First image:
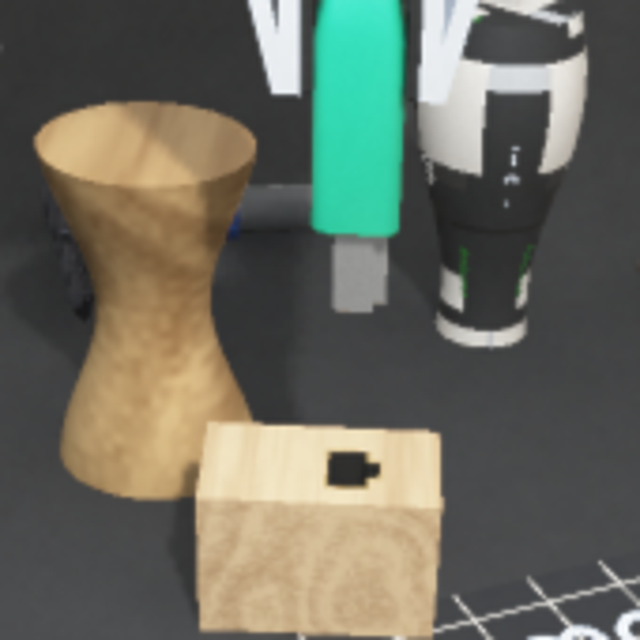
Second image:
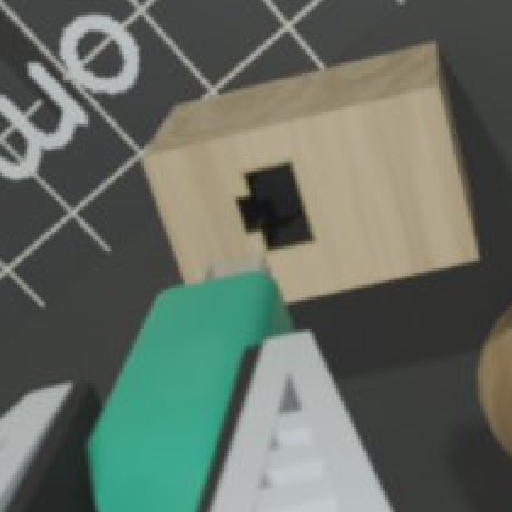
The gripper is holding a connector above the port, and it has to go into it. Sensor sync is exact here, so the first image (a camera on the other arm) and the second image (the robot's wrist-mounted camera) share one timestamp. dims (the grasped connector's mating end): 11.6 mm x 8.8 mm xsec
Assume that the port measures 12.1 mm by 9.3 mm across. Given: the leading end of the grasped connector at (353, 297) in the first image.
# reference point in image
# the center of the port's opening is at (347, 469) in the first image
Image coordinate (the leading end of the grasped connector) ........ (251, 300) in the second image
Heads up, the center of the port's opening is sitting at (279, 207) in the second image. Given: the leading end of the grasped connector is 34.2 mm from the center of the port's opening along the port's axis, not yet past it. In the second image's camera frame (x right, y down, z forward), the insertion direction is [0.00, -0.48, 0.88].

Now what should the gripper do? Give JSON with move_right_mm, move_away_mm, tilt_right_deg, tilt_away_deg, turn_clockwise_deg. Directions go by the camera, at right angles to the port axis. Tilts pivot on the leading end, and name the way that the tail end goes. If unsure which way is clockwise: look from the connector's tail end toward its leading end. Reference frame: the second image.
{"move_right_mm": 0.0, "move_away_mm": 0.0, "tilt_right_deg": 0, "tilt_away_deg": 0, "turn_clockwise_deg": 0}
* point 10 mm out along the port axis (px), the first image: (349, 421)
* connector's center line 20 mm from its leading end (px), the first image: (356, 184)
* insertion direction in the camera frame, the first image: [-0.07, 0.79, 0.61]
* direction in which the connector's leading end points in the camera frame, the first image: [-0.07, 0.79, 0.61]
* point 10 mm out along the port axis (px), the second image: (272, 231)
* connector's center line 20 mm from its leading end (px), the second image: (230, 373)
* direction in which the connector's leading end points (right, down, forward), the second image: [0.00, -0.48, 0.88]
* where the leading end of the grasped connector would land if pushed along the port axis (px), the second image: (279, 207)
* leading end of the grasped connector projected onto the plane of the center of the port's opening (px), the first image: (347, 469)
